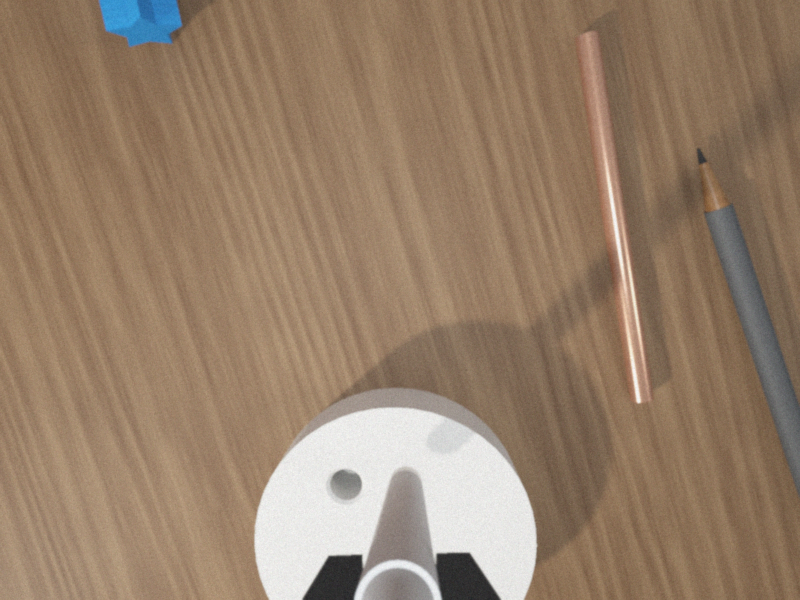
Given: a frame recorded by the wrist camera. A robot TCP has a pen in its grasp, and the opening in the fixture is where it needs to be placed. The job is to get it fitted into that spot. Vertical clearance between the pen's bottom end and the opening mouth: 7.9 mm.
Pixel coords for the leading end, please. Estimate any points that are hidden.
(405, 482)

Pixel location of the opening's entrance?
(345, 486)

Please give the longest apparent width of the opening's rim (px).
33

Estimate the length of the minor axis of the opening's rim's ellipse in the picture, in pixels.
31

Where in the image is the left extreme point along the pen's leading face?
(393, 480)

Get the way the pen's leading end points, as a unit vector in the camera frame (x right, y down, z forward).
[0.02, 0.19, 0.98]

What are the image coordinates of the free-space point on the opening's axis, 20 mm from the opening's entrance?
(336, 519)

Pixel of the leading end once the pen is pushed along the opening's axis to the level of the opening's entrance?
(406, 471)

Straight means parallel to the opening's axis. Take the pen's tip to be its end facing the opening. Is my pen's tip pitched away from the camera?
Yes.

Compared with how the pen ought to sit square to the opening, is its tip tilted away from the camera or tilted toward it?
Away from the camera

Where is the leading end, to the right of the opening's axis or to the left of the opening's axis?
Right

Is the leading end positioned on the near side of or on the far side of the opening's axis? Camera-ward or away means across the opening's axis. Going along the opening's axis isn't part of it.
Near side

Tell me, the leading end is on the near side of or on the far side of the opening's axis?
Near side
